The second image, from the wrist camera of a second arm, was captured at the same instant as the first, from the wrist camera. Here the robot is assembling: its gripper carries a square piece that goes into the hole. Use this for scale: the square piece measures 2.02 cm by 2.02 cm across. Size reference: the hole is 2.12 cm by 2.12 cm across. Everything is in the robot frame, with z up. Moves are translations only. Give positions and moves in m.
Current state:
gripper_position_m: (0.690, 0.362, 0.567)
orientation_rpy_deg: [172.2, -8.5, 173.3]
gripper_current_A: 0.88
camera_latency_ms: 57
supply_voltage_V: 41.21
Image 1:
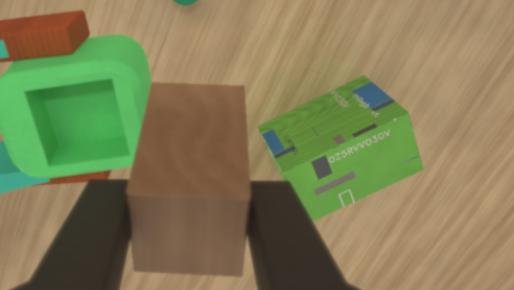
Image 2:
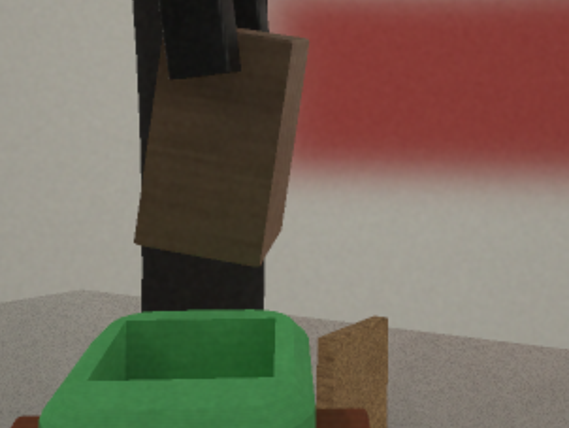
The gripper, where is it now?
(0.690, 0.362, 0.567)
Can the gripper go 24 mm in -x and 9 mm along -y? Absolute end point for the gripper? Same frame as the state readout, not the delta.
(0.666, 0.353, 0.567)
